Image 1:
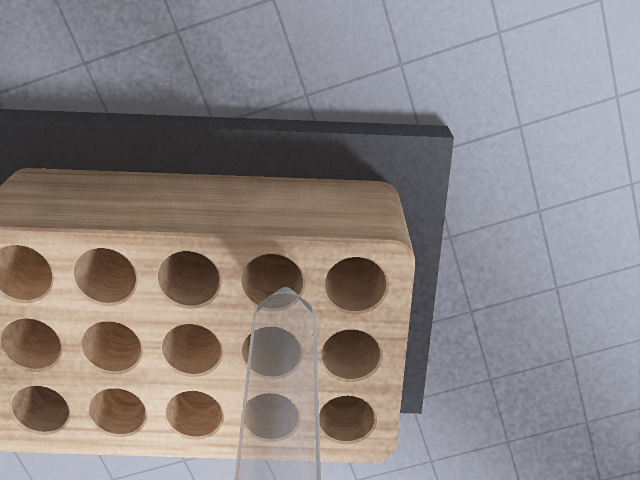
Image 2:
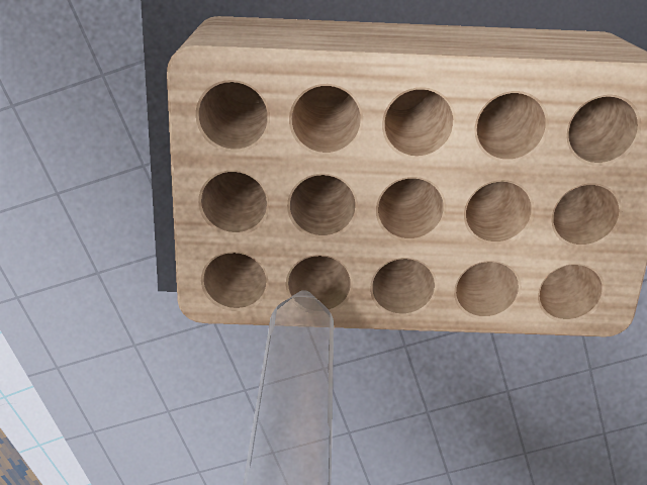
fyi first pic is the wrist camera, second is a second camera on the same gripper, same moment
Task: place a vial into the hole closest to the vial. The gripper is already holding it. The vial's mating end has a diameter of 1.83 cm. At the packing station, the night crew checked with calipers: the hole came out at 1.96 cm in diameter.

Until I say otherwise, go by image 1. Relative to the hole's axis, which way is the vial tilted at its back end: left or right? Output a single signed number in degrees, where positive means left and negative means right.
-1
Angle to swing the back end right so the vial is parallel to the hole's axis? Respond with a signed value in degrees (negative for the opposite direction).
-1
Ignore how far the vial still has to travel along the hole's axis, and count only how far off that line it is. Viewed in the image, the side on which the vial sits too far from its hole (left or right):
Right
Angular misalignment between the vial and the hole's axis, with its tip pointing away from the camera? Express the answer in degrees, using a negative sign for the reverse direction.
0
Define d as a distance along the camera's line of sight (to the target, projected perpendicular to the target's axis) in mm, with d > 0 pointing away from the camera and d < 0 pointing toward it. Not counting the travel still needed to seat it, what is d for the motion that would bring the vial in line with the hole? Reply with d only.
0.7
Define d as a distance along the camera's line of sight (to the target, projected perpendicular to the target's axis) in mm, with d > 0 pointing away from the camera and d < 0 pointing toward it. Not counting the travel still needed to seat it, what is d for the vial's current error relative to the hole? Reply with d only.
-0.7
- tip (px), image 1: (285, 293)
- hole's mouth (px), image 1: (272, 282)
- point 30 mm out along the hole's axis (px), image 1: (266, 333)
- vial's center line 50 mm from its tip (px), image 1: (281, 391)
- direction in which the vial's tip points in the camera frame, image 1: [-0.02, -0.42, 0.91]
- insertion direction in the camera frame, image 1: [0.00, -0.42, 0.91]
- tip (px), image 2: (304, 296)
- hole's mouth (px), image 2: (319, 284)
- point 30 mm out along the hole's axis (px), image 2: (318, 335)
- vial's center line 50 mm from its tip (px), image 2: (295, 396)
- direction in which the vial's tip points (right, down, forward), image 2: [0.02, -0.42, 0.91]
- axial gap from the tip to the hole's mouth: 7.4 mm
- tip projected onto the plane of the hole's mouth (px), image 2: (304, 285)
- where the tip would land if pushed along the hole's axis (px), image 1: (286, 282)
